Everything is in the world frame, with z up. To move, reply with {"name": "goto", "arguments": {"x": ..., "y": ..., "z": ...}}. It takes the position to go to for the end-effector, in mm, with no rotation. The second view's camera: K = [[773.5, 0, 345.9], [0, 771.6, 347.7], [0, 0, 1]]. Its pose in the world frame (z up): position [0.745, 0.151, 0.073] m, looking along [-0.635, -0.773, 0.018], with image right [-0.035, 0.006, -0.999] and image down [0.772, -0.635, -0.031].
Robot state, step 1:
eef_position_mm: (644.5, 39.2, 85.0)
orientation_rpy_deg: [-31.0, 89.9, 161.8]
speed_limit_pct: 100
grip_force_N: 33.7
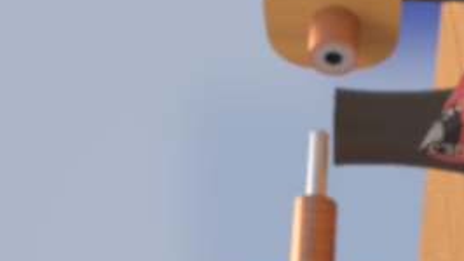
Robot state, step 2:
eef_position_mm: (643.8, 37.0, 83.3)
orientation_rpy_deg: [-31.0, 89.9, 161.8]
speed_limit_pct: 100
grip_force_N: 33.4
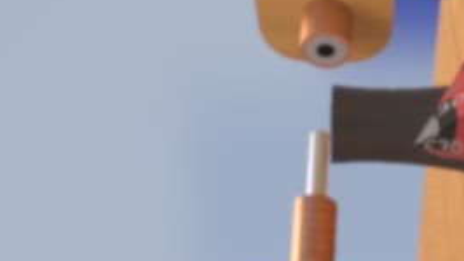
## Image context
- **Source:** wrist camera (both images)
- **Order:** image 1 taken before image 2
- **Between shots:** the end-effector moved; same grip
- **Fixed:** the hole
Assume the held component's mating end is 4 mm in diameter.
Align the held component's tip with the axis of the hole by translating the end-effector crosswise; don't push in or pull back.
{"name": "goto", "arguments": {"x": 643.8, "y": 37.0, "z": 83.1}}
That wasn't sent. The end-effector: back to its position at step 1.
{"name": "goto", "arguments": {"x": 644.5, "y": 39.2, "z": 85.0}}
